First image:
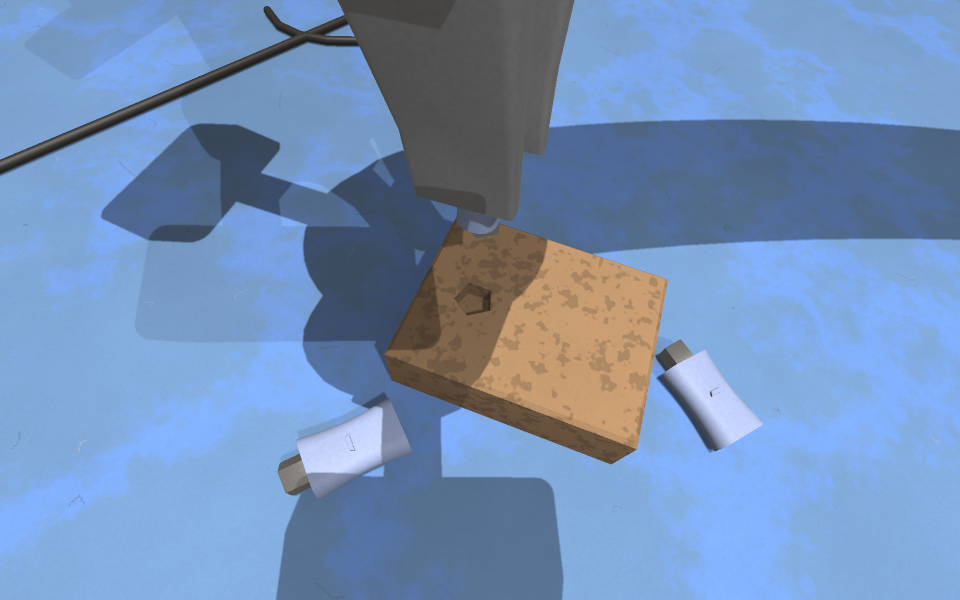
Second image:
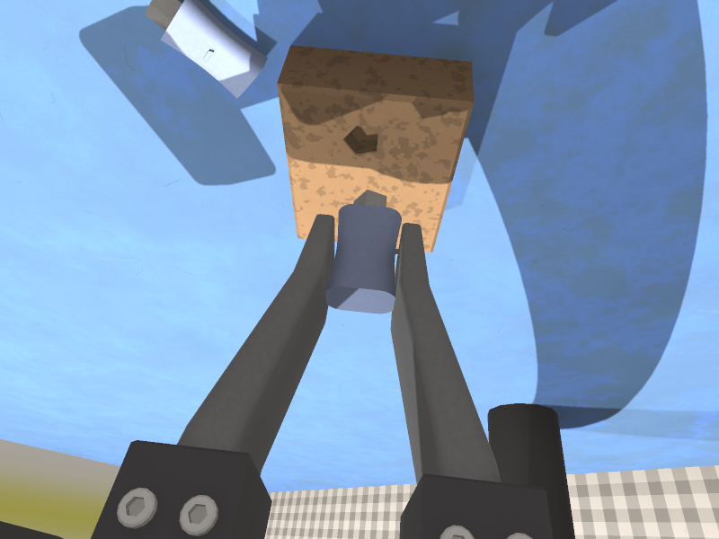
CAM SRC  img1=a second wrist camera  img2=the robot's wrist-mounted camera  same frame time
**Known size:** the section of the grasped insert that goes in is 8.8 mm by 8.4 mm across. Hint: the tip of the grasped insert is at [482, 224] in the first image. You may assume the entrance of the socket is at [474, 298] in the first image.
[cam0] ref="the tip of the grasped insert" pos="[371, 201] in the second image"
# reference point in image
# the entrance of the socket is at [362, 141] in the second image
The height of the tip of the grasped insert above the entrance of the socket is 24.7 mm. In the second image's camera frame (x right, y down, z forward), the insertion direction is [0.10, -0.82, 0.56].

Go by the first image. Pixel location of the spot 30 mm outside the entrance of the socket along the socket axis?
[482, 227]
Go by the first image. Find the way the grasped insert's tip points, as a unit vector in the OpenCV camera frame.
[-0.04, 0.51, 0.86]
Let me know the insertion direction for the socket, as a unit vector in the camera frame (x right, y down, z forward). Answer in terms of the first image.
[-0.08, 0.49, 0.87]
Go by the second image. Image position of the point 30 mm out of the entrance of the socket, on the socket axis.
[350, 219]
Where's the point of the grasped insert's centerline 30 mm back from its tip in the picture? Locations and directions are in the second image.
[360, 298]
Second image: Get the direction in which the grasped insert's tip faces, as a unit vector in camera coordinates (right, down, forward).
[0.09, -0.80, 0.60]
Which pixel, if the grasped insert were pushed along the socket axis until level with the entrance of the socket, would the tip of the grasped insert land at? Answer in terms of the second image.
[379, 139]
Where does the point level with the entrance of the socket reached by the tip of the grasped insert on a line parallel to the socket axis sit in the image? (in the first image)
[475, 282]
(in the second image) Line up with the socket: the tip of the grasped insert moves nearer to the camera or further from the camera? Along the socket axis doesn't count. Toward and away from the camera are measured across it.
further
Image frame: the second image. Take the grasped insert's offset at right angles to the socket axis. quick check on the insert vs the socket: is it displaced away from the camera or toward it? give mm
toward the camera, 1.7 mm
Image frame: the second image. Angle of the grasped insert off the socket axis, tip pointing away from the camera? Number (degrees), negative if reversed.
3
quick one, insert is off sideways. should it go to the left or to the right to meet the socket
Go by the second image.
to the left
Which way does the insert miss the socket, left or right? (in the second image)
right
